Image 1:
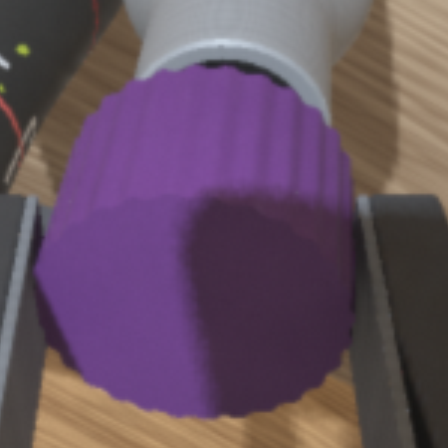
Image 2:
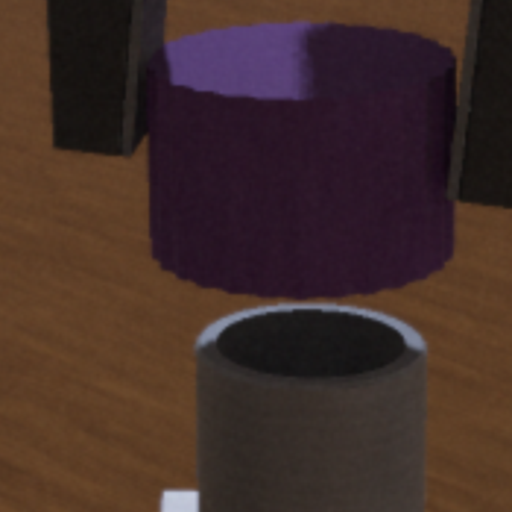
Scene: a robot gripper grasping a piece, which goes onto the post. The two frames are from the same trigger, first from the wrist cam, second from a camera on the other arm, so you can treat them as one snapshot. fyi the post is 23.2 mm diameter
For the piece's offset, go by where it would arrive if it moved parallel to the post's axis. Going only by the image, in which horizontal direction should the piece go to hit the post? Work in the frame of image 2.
Rightward
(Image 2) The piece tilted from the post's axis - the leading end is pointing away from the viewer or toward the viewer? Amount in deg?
0°
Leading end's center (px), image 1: (210, 187)
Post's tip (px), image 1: (227, 132)
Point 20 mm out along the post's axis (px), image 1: (211, 252)
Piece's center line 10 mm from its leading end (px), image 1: (201, 251)
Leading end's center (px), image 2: (301, 247)
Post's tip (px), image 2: (310, 342)
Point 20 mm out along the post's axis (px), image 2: (311, 149)
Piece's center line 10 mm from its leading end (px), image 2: (300, 149)
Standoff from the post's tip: 10.0 mm
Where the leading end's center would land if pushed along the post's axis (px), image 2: (301, 341)
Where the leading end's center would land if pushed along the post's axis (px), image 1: (218, 132)
